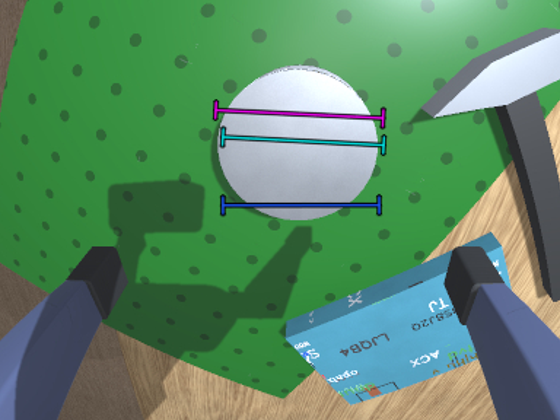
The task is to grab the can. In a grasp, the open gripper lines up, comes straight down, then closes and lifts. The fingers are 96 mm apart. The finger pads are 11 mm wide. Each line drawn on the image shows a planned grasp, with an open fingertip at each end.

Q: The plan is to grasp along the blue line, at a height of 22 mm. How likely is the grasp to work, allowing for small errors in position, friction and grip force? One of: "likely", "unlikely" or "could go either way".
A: unlikely
